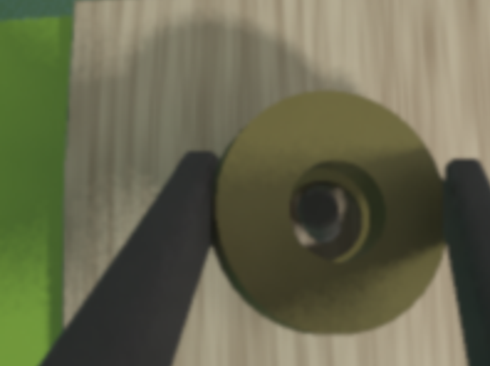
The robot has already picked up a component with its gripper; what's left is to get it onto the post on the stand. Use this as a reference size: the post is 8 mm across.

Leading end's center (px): (323, 216)
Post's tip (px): (318, 208)
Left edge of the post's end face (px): (301, 208)
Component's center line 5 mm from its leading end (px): (333, 212)
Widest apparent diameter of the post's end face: 33 px
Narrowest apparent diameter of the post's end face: 32 px
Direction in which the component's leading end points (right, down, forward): [-0.38, 0.24, 0.89]

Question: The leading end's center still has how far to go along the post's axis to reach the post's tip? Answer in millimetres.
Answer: Hard to tell from nearly end-on: probably 0 to 16 mm. A side view would settle it.
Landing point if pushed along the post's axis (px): (325, 222)
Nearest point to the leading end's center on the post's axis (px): (315, 201)

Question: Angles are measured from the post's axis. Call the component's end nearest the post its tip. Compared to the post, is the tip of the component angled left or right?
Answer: Left.

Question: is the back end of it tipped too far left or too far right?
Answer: right

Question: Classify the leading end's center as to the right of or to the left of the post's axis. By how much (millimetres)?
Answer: 1.4 mm right

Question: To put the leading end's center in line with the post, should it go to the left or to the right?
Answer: Left

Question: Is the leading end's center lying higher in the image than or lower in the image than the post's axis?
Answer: Lower

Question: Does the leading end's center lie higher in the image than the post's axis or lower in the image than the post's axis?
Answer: Lower
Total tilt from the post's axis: 22°
